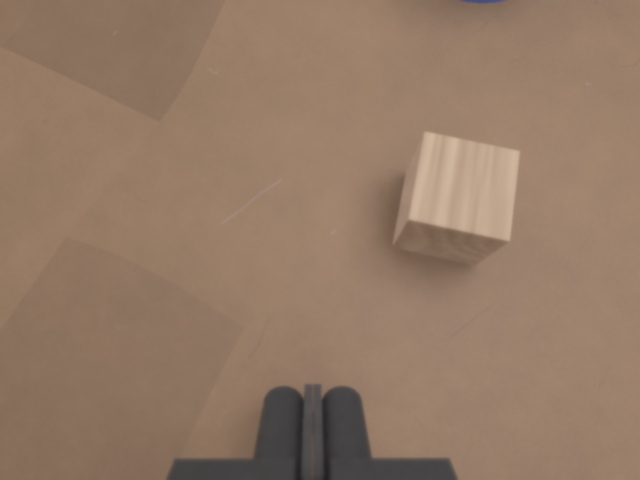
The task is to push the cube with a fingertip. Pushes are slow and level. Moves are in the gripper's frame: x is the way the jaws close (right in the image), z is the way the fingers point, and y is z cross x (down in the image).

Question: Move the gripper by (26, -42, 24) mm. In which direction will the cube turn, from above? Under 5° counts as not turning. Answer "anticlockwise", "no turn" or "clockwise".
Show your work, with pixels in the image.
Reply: The push goes from (312, 402) to (416, 201).
In the image, it goes mostly up.
The center of mass is at (451, 202). Projected to the push's height, it's at (447, 207).
The push's line passes left of the center of mass.
Pushing up, left of the center of mass, turns it clockwise.
Answer: clockwise

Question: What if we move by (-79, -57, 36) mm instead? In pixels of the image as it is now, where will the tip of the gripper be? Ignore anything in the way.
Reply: (20, 136)
